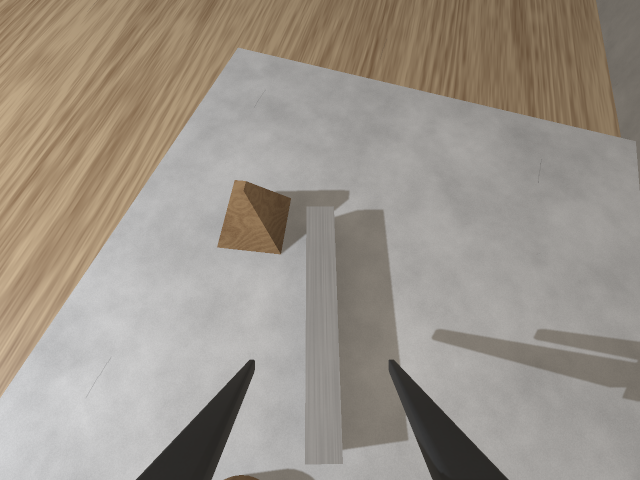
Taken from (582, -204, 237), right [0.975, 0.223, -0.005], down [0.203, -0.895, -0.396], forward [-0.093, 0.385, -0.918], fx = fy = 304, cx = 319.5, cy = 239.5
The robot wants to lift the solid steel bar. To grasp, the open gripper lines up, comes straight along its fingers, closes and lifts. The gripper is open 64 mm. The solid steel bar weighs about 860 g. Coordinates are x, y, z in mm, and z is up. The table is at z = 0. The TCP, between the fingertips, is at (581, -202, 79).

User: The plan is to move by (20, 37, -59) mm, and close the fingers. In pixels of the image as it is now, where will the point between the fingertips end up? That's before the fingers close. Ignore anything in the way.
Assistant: (361, 318)

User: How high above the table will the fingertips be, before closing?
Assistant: 20 mm

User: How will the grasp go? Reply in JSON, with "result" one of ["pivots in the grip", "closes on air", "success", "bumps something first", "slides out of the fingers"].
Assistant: {"result": "bumps something first"}
